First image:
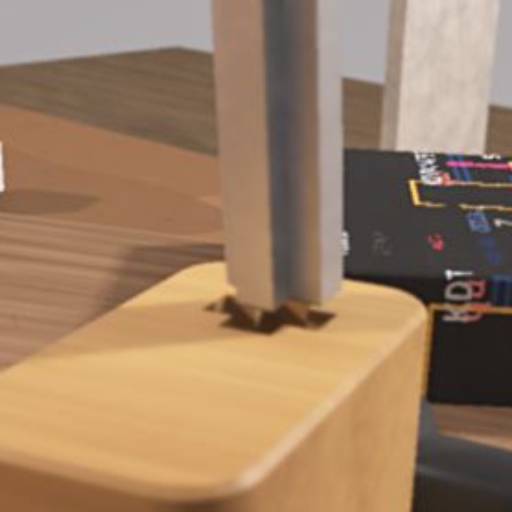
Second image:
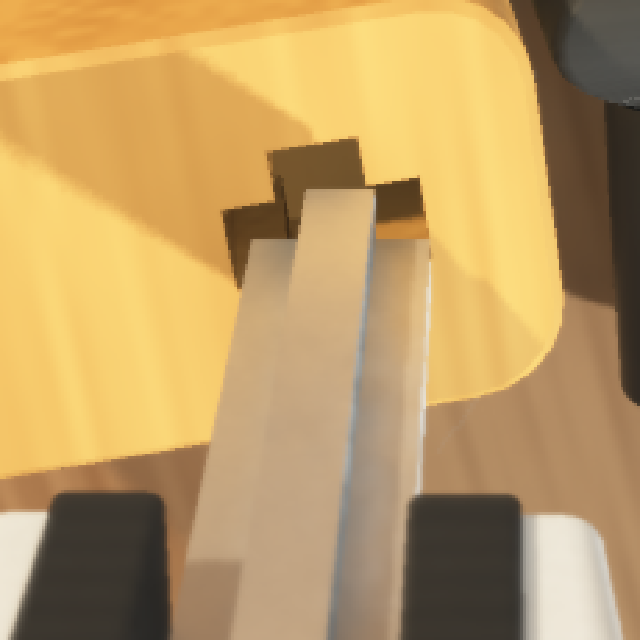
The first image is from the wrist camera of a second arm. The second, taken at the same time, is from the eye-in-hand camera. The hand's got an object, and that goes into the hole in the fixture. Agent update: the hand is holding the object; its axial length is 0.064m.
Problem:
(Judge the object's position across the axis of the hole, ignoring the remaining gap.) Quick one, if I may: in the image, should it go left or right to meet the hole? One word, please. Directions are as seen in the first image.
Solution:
left

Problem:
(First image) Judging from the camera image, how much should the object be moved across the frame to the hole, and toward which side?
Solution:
1 mm toward the left

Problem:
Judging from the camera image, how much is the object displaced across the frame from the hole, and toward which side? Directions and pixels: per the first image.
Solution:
1 mm toward the right

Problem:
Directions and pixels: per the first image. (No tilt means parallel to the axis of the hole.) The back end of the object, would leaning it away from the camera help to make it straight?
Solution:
Yes

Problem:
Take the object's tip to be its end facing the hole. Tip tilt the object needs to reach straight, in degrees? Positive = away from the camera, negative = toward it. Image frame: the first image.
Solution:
-5°

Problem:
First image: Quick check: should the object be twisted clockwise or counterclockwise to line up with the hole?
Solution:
counterclockwise

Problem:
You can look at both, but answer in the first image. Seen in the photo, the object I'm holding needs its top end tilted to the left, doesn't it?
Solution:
No
